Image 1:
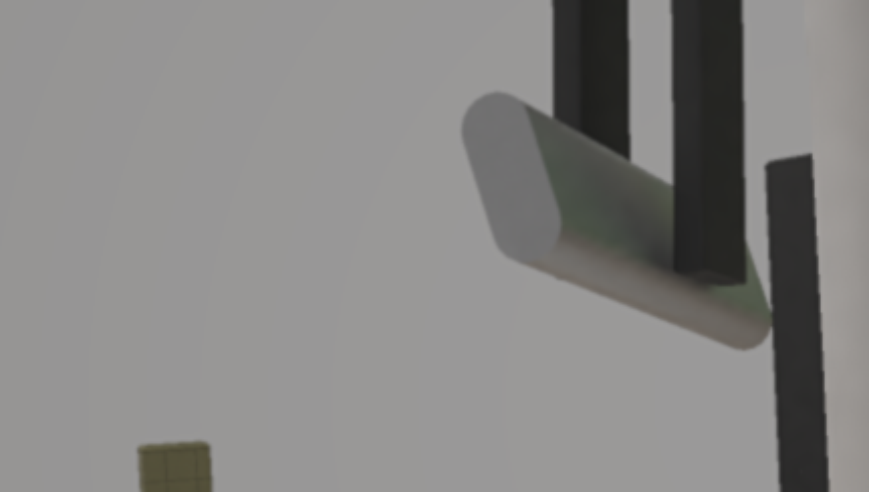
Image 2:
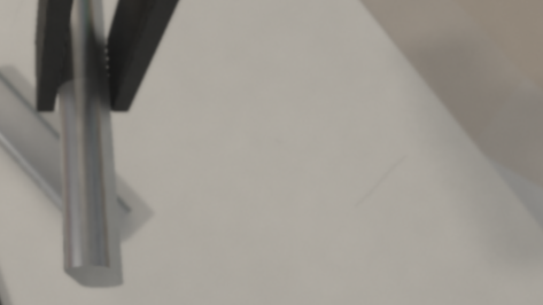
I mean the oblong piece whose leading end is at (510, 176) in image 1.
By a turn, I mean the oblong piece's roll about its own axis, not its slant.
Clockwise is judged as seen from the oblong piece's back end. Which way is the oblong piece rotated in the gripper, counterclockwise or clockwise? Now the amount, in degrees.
clockwise, 19°
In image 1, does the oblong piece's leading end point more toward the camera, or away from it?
toward
